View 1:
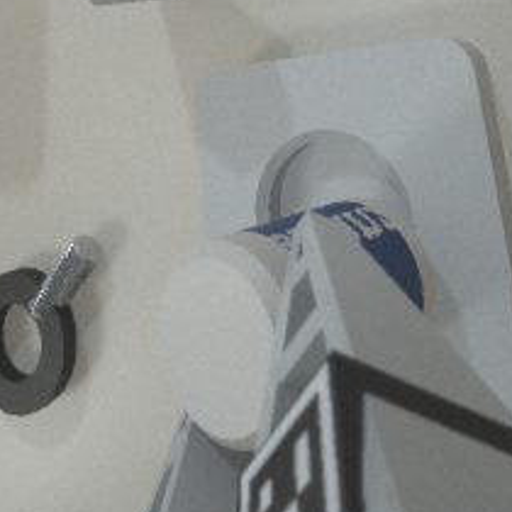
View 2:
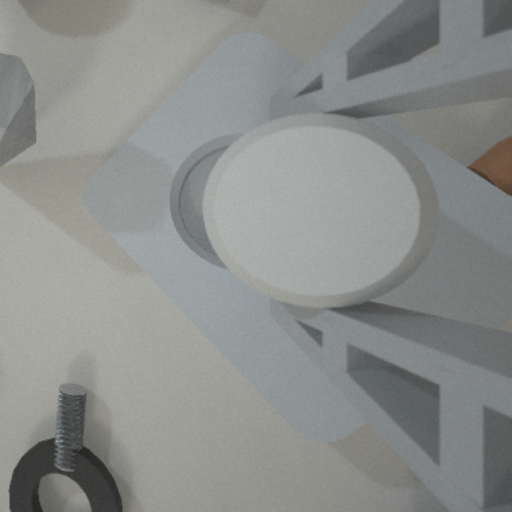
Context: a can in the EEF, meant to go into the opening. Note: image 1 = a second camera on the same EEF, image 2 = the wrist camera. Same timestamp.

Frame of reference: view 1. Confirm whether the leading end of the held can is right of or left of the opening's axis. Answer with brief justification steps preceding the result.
Leading end at [374, 273], opening at [330, 218]
Gap along the axis ≈ 2.5 mm
Pushed straight in, it lands at [378, 269]
Its miss has a component of 47.6 px right
Scale that way ≈ 5.11 px/mm
Offset = 47.6 / 5.11 = 9.3 mm
Final answer: right
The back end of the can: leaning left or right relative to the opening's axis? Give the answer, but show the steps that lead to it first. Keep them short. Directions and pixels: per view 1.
Leading end at [374, 273]
30 mm back along its center line: [267, 322]
If it were straight, that would be at [303, 330]
The difference has a component of 39.5 px left
At about 6.26 px/mm, that's 39.5 / 6.26 = 6.3 mm
Its back end leans asin(6.3 / 30) = 12° that way, so its leading end points right
Final answer: left
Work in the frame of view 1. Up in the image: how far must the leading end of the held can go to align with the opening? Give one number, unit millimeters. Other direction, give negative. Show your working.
Leading end at [374, 273], opening at [330, 218]
Gap along the axis ≈ 2.5 mm
Pushed straight in, it lands at [378, 269]
Its miss has a component of 45.2 px down in the image
Scale that way ≈ 5.74 px/mm
Offset = 45.2 / 5.74 = 7.9 mm
Final answer: +7.9
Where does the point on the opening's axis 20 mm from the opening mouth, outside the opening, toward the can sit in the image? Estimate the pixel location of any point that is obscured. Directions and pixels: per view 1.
[283, 243]
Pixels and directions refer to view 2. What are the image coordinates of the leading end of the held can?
[307, 202]
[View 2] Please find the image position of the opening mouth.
[243, 200]
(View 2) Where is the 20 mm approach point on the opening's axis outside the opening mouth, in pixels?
[248, 189]
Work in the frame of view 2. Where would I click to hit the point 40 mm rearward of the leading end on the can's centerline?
[305, 210]
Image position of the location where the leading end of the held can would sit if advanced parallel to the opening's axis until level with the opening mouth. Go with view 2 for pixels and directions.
[305, 203]
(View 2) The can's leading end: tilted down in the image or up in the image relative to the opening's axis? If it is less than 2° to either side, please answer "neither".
up
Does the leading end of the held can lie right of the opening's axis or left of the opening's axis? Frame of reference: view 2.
right
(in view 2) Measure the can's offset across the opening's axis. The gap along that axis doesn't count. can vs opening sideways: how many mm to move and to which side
12.1 mm, left
